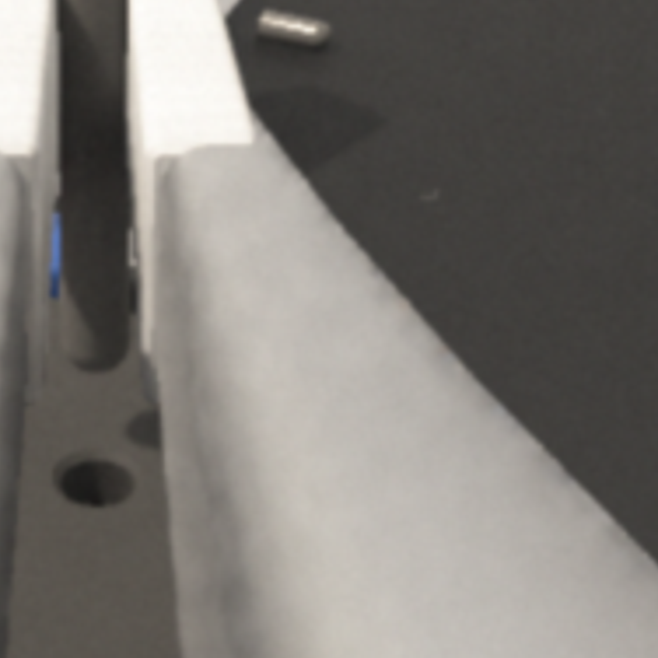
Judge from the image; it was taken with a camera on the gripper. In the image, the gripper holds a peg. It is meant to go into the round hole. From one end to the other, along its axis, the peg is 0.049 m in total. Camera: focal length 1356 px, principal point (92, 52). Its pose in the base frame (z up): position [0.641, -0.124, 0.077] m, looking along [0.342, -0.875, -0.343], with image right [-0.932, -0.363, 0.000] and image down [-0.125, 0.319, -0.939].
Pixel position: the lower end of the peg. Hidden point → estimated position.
(96, 367)
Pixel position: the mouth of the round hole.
(97, 476)
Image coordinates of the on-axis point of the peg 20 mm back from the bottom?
(94, 167)
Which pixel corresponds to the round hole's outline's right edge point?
(135, 476)
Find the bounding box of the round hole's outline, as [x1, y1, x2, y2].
[59, 453, 135, 501]
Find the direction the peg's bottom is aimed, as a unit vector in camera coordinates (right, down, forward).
[0.01, 0.94, 0.34]
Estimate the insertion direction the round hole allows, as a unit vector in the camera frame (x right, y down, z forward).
[0.00, 0.94, 0.34]
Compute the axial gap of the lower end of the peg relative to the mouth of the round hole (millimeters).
8
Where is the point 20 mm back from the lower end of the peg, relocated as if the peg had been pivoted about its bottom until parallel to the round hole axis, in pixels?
(96, 167)
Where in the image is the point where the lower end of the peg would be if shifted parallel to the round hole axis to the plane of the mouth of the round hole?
(96, 439)
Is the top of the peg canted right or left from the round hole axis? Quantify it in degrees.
1° left
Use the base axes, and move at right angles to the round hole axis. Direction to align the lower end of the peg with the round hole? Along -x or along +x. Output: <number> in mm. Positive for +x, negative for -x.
-2
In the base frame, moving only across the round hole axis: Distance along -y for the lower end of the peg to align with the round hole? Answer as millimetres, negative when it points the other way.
-5
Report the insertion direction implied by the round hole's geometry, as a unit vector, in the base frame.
[0.00, 0.00, -1.00]
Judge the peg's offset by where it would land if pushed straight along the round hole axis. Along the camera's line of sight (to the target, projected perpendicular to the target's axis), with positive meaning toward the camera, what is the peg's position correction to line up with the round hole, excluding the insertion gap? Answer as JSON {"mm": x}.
{"mm": 5}
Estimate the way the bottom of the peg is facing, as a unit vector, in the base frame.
[-0.01, 0.00, -1.00]
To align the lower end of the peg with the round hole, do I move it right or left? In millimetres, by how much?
0 mm
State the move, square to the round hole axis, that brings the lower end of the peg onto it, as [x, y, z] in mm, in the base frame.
[-2.1, 5.1, 0.0]
